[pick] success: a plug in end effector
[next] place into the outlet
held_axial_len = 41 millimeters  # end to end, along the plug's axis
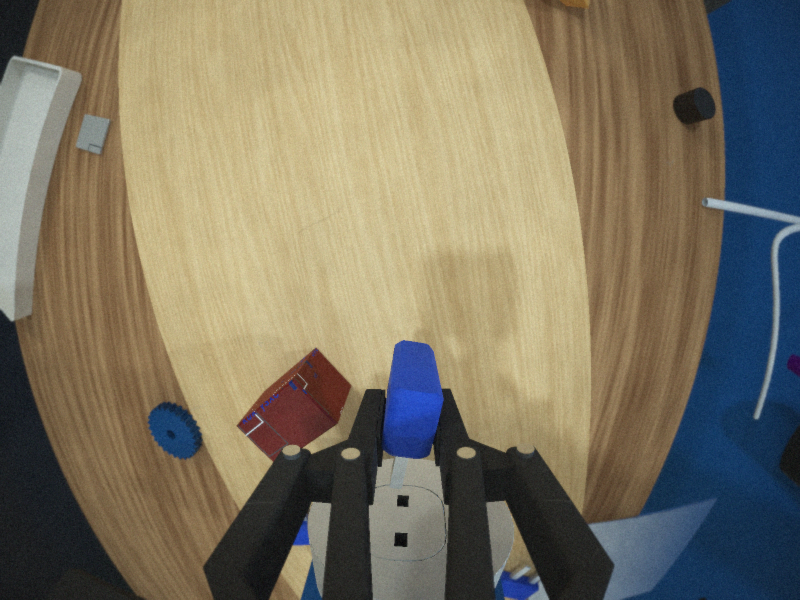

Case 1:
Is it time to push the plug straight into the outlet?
No. Swing the plug's rear end 6.1° left, pivoting on its leading end. Shift the plug 3.8 mm right and 2.6 mm to the near side. Then push it straight in.
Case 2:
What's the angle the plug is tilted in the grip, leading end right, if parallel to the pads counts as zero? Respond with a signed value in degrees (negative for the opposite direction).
-10.2
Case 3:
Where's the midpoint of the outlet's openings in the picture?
(402, 519)
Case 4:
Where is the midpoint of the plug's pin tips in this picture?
(396, 463)
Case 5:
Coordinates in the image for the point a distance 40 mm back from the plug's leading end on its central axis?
(416, 365)
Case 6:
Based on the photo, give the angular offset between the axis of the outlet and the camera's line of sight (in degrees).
42.3°
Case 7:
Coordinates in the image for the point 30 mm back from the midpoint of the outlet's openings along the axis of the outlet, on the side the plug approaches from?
(407, 463)
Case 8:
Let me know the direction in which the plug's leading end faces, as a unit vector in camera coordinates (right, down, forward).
[-0.16, 0.96, 0.21]
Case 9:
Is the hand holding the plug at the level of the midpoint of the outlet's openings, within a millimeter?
no
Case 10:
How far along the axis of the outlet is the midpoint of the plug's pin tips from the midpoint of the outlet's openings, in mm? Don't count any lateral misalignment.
27.5 mm
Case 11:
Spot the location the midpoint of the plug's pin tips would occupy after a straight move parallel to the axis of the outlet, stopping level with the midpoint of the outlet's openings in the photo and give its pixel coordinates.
(392, 514)
